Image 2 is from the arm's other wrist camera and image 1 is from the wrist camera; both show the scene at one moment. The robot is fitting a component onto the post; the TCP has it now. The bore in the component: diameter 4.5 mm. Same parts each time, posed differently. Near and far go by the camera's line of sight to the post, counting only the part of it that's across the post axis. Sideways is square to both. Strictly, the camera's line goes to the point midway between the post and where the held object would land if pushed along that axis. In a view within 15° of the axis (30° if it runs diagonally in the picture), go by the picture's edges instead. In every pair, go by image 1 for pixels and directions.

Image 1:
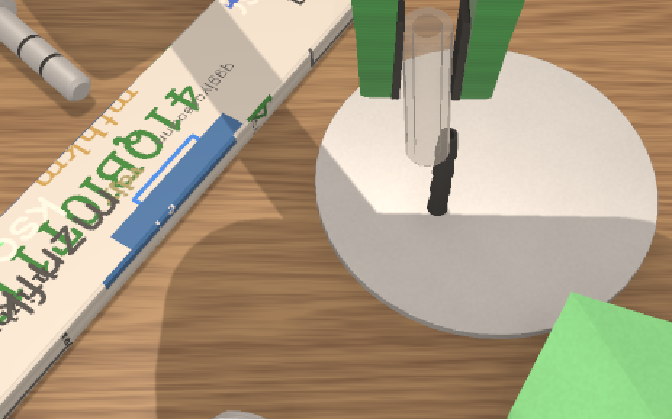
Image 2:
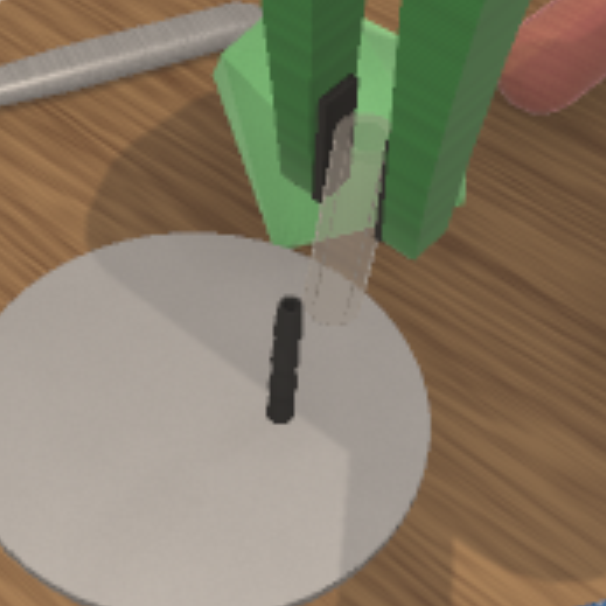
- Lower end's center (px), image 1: (427, 149)
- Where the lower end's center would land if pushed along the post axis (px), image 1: (427, 151)

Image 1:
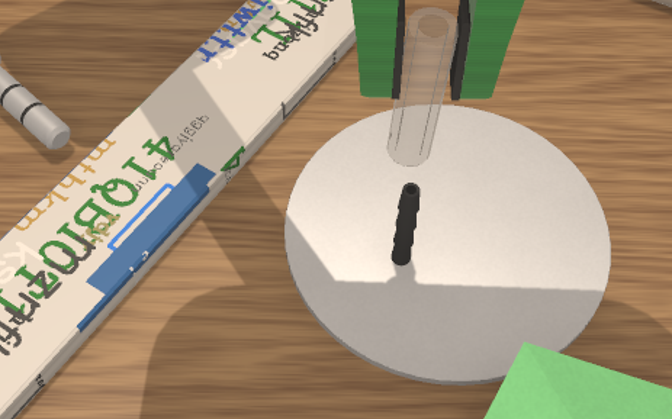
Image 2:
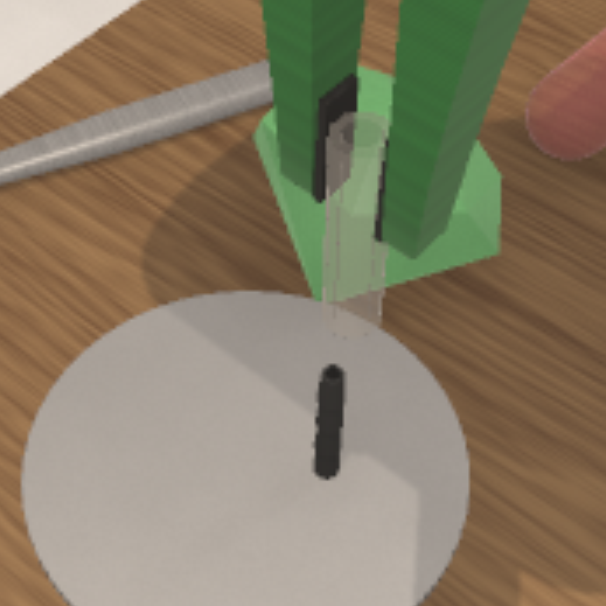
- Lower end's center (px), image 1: (408, 149)
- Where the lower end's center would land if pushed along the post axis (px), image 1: (402, 193)

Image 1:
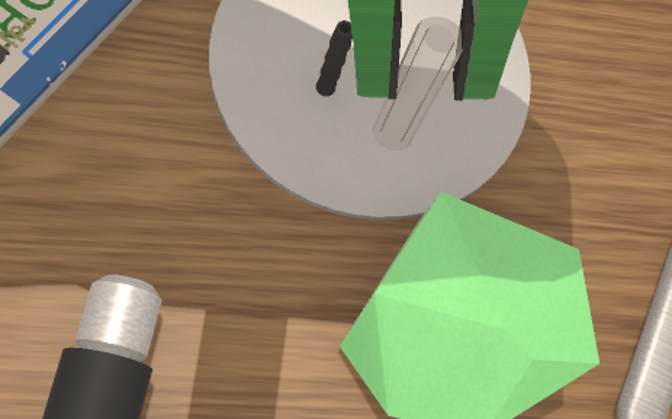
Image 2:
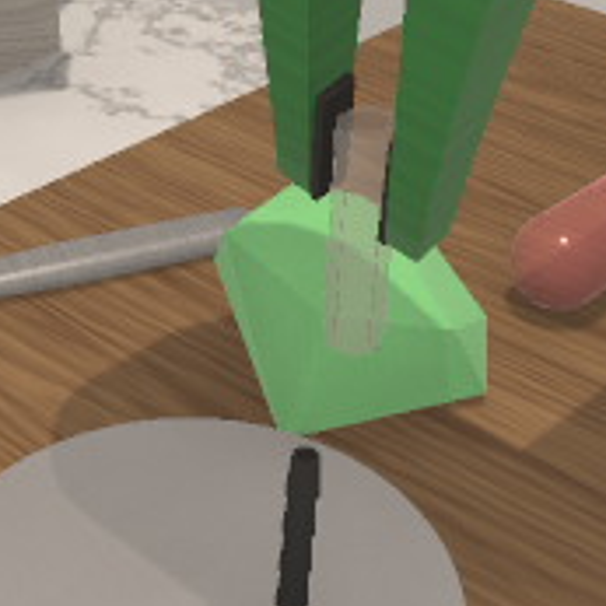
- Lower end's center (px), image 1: (393, 131)
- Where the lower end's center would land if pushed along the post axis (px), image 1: (391, 134)

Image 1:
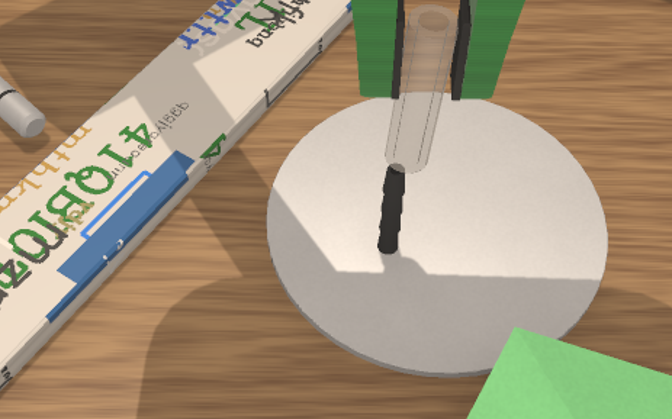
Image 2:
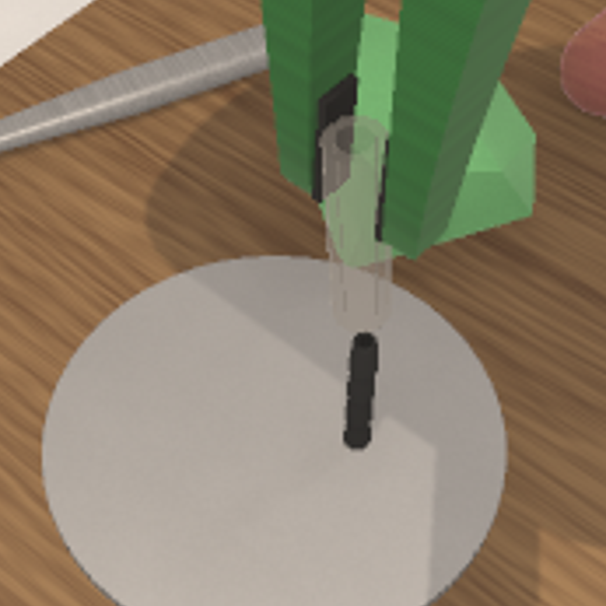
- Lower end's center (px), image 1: (406, 157)
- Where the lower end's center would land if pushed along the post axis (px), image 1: (404, 173)
